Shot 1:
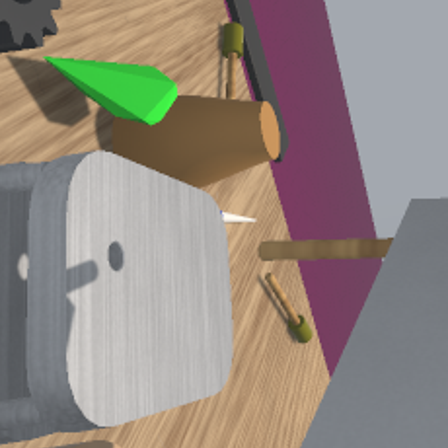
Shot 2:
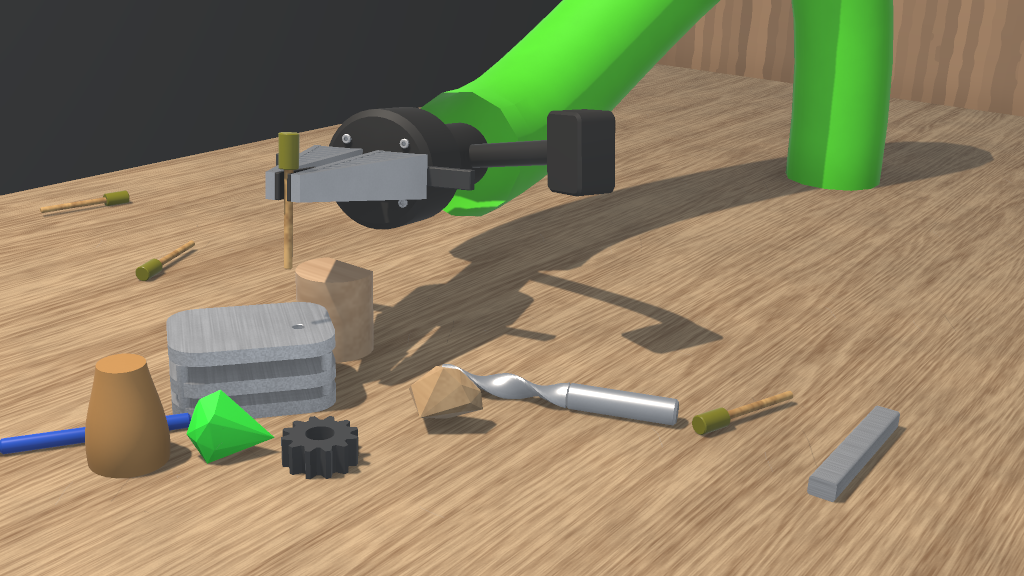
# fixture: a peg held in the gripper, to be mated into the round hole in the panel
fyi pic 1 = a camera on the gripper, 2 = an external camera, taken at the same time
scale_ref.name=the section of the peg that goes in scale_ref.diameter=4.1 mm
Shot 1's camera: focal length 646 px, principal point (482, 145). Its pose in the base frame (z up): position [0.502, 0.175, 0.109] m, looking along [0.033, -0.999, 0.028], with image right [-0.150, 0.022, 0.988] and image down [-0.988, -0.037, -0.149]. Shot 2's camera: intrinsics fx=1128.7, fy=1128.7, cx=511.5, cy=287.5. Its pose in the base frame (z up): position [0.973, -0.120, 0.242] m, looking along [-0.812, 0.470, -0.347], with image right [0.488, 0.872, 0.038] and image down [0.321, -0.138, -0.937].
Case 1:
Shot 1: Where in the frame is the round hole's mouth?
(116, 256)
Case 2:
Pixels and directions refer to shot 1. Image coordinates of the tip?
(260, 250)
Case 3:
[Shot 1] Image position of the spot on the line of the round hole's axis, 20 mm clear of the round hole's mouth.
(214, 241)
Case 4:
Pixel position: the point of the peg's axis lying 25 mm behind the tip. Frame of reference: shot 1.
(378, 248)
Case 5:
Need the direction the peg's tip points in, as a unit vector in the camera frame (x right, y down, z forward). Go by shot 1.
[-1.00, 0.03, 0.05]
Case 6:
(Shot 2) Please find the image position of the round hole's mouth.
(298, 326)
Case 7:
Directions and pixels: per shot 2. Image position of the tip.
(288, 268)
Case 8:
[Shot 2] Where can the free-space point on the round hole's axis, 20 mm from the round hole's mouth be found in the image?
(297, 287)
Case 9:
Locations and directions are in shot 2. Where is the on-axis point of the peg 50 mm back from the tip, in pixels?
(288, 161)
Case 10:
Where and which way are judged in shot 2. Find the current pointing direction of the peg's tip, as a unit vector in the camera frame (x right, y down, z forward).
[-0.05, 0.98, 0.21]
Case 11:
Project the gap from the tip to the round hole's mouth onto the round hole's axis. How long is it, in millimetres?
28 mm
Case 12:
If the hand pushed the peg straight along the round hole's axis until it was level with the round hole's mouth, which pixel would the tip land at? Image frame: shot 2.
(290, 324)
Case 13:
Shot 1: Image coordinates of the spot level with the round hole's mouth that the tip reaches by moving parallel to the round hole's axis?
(126, 271)
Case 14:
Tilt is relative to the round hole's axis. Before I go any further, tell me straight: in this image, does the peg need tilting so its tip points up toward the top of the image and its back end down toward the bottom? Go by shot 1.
No
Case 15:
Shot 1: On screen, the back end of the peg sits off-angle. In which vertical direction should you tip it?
Up
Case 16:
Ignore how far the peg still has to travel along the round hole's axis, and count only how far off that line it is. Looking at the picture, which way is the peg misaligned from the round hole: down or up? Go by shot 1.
Down
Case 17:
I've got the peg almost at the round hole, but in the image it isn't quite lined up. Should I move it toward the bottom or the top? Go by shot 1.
top
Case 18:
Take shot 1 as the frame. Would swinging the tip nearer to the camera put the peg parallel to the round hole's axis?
yes
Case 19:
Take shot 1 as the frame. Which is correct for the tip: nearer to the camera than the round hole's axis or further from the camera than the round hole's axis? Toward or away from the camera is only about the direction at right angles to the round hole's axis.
further
